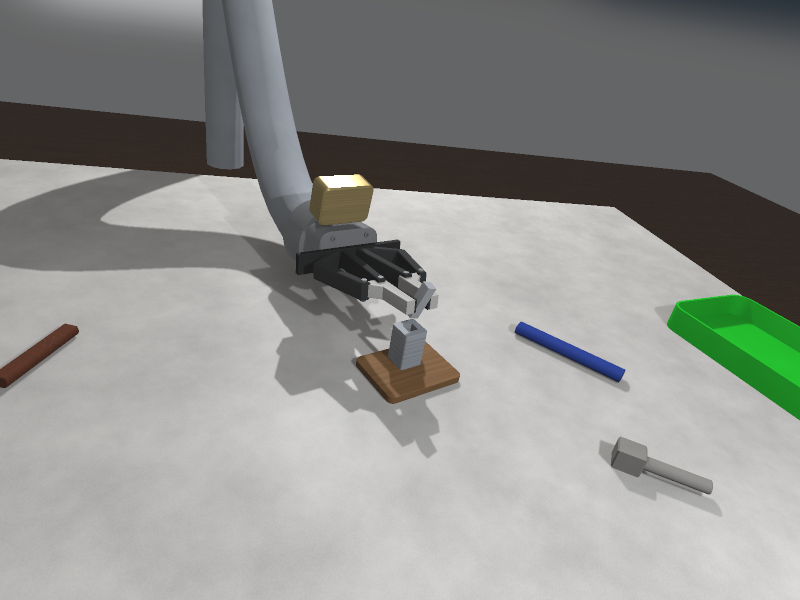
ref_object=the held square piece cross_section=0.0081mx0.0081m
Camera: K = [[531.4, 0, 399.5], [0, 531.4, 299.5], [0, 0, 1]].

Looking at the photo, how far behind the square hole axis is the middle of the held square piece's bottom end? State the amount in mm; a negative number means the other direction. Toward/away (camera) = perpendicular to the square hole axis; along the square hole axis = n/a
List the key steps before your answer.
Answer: Leading end at (411, 314), square hole at (410, 327)
Gap along the axis ≈ 10.8 mm
Pushed straight in, it lands at (409, 326)
Its miss has a component of 0.7 px away from the viewer
Scale that way ≈ 0.68 px/mm
Offset = 0.7 / 0.68 = 1.0 mm
So: +1.0
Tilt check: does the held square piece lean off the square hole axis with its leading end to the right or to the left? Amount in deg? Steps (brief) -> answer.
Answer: Leading end at (411, 314)
30 mm back along its center line: (429, 285)
If it were straight, that would be at (417, 280)
The difference has a component of 12.8 px to the right
At about 1.34 px/mm, that's 12.8 / 1.34 = 9.6 mm
Its rear end leans asin(9.6 / 30) = 19° that way, so its leading end points to the left
So: Left, 19°
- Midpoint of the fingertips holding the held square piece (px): (422, 304)
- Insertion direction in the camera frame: [-0.15, 0.86, 0.49]
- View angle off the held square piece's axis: 60°
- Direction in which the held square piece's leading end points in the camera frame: [-0.45, 0.75, 0.49]
